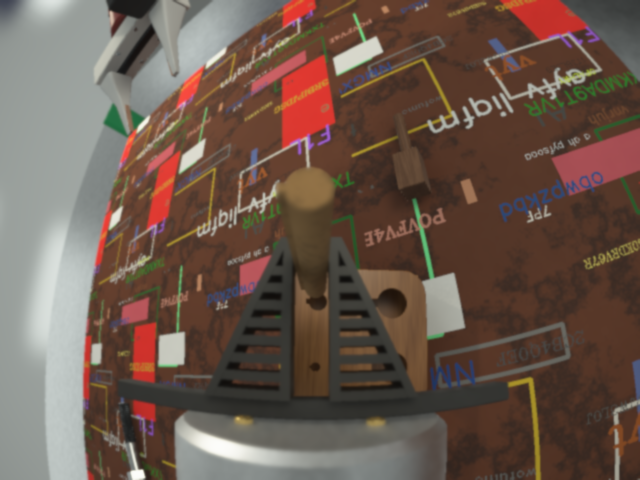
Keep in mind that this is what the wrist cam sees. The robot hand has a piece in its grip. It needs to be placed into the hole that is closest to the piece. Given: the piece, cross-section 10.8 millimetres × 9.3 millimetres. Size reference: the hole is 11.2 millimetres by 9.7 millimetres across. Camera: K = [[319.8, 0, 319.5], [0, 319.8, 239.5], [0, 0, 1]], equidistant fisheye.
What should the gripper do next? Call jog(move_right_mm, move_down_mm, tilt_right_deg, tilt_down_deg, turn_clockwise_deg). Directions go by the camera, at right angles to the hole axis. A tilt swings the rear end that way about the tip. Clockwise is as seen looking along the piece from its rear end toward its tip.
jog(0.9, 0.6, 0, 0, 2)
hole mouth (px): (318, 301)
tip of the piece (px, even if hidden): (315, 287)
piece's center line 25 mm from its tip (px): (314, 272)
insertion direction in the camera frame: [0.00, 0.36, 0.93]

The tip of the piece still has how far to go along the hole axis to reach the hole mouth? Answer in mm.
Hard to tell from nearly end-on: roughly 26 to 44 mm. A look from the side would help.
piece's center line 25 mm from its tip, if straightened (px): (314, 272)
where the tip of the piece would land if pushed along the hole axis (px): (316, 300)
